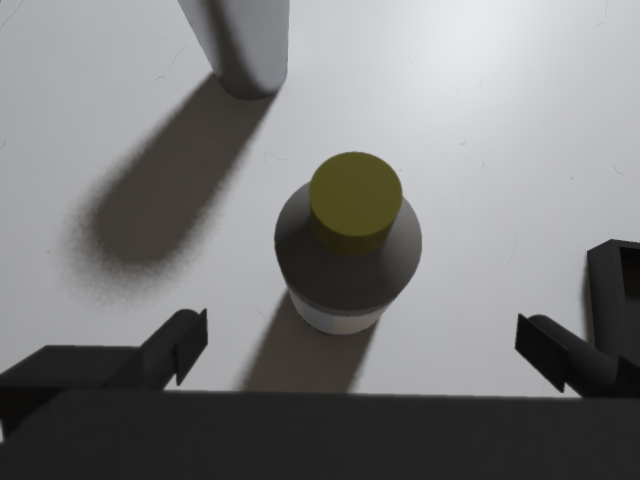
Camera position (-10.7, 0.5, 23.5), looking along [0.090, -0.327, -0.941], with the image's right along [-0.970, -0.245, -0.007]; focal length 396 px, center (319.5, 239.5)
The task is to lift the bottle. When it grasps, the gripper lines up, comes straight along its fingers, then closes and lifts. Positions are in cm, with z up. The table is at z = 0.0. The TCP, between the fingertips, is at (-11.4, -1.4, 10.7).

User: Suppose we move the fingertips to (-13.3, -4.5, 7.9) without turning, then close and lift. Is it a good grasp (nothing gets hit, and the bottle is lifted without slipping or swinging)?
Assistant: No

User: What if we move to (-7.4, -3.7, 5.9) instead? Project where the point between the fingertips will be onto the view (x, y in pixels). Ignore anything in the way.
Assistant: (275, 270)

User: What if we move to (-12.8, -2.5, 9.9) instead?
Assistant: (405, 308)

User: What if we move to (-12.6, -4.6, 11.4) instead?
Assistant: (418, 237)

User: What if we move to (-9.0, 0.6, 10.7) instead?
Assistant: (268, 373)

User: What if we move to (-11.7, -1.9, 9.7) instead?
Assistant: (367, 320)

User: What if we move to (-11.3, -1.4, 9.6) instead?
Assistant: (354, 331)

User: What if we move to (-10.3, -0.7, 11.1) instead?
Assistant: (321, 339)
